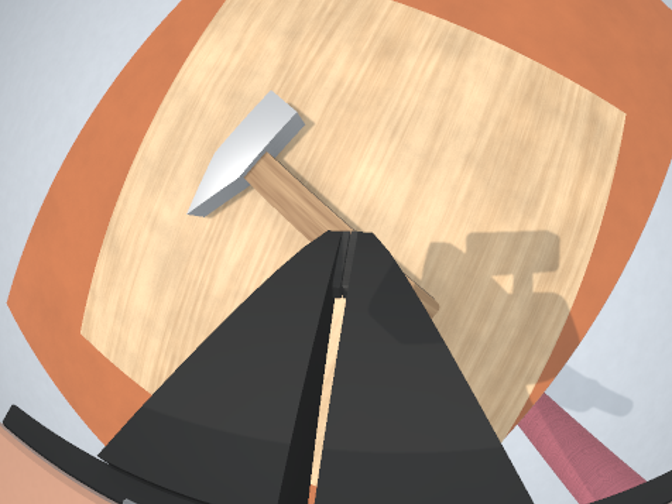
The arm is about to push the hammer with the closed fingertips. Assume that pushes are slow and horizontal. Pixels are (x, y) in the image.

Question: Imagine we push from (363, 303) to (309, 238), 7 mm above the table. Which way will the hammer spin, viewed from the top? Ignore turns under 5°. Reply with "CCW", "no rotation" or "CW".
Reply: no rotation
